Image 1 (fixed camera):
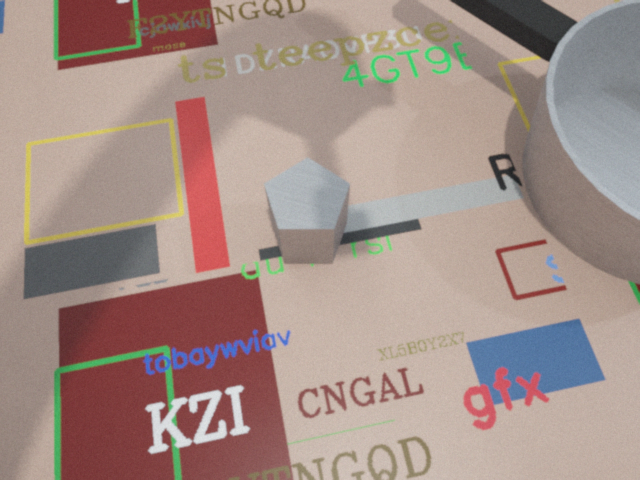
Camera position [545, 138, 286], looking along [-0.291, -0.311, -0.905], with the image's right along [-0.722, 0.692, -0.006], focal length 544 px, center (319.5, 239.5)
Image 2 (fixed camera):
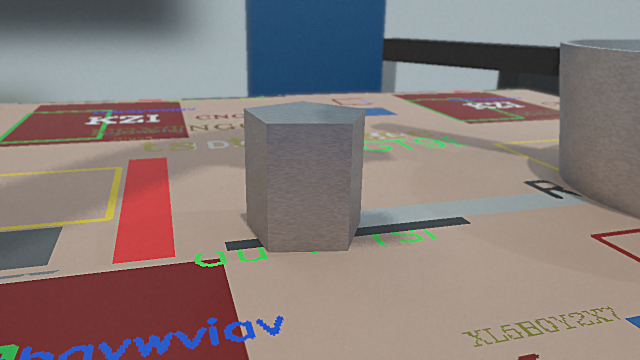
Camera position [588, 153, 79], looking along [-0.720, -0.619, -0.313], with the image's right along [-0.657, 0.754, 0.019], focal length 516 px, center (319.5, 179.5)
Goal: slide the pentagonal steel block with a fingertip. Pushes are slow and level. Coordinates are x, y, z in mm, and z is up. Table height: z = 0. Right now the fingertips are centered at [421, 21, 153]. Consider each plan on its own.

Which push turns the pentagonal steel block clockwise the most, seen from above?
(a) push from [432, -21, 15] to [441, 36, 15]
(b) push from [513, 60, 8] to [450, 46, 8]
(a)

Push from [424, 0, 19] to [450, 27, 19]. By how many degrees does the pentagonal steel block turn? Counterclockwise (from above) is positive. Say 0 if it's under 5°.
0

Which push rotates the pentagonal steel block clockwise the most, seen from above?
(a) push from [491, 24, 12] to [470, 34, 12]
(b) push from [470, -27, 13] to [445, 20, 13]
(b)

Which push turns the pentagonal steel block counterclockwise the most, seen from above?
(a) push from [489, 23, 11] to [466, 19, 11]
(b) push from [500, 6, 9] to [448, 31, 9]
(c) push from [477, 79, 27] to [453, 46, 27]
(c)
